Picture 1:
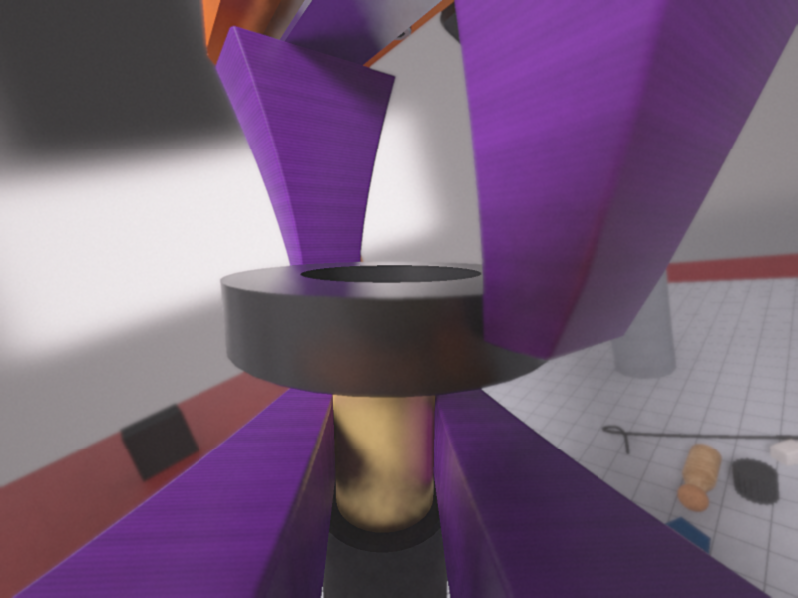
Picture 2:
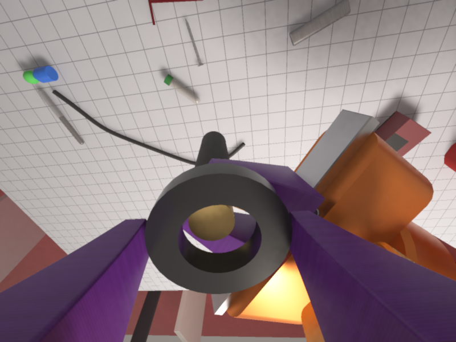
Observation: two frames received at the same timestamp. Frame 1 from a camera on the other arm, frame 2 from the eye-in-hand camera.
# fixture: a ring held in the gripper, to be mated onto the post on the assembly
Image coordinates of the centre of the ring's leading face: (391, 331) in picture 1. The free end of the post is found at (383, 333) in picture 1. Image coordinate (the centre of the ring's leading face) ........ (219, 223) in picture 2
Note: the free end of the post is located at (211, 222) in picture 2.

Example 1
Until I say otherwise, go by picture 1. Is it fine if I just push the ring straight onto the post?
Yes. It's lined up and straight, so push it straight on.
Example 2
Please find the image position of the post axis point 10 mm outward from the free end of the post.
(383, 269)
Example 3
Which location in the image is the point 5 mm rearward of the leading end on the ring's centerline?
(391, 299)
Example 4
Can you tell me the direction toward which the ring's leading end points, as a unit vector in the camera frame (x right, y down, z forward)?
[0.00, 0.99, 0.17]
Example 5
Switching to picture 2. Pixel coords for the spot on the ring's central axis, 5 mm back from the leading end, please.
(219, 233)
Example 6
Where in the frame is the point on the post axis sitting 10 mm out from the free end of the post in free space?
(211, 241)
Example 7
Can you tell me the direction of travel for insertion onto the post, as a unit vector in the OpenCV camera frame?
[-0.06, -0.35, 0.93]
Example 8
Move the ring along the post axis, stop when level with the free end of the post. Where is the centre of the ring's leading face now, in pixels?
(219, 222)
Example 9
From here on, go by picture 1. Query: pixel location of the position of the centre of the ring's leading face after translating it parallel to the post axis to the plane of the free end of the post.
(391, 337)
